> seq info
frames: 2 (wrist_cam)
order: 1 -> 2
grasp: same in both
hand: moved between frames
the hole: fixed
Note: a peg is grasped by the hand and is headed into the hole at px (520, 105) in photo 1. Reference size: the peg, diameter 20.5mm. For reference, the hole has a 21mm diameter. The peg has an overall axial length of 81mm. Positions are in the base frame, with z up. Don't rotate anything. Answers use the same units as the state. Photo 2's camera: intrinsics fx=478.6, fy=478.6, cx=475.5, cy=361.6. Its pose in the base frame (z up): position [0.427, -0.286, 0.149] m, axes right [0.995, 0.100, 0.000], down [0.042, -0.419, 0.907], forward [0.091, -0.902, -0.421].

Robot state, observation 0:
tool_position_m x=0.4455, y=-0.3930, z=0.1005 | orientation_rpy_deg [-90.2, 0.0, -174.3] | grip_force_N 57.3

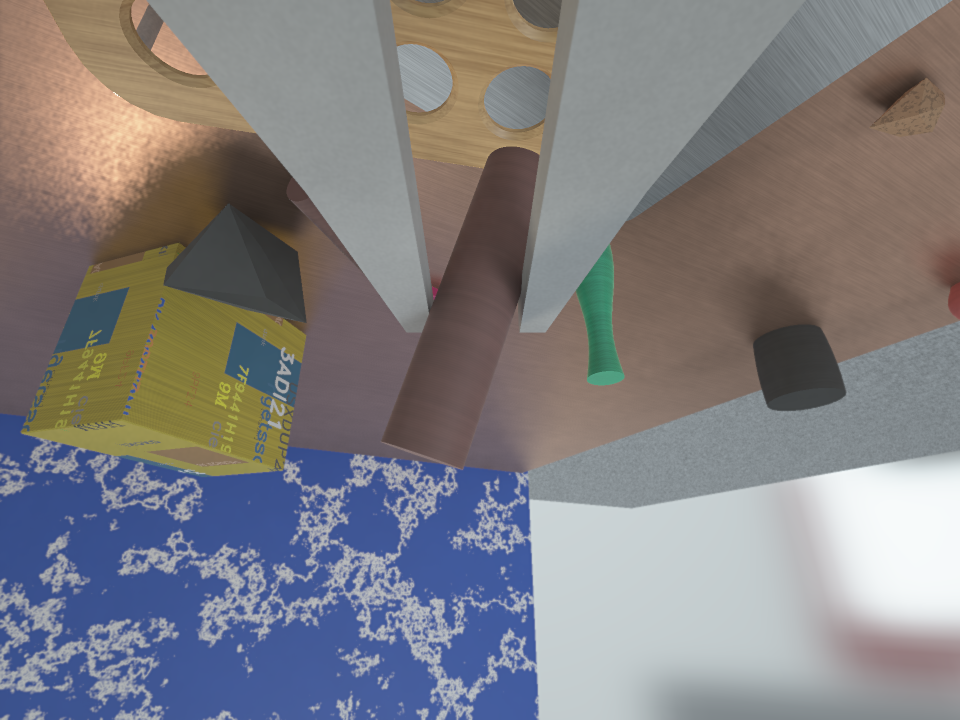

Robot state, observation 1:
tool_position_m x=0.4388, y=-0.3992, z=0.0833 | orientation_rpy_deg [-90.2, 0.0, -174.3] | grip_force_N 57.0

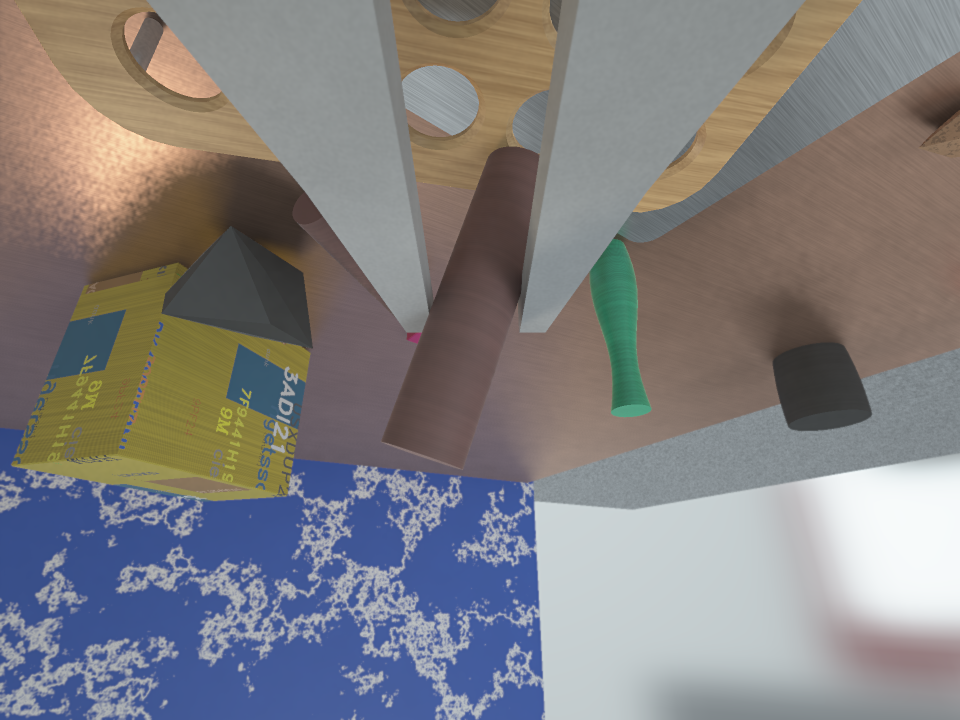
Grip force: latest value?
57.0 N

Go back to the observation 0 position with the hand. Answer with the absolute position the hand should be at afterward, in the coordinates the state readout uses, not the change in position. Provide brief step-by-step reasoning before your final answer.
Now at x=0.4388, y=-0.3992, z=0.0833
Move by x=0.0067, y=0.0062, z=0.0172
x: 0.4388 + 0.0067 = 0.4455
y: -0.3992 + 0.0062 = -0.3930
z: 0.0833 + 0.0172 = 0.1005
Answer: x=0.4455, y=-0.3930, z=0.1005

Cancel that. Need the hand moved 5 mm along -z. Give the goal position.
x=0.4388, y=-0.3992, z=0.0783
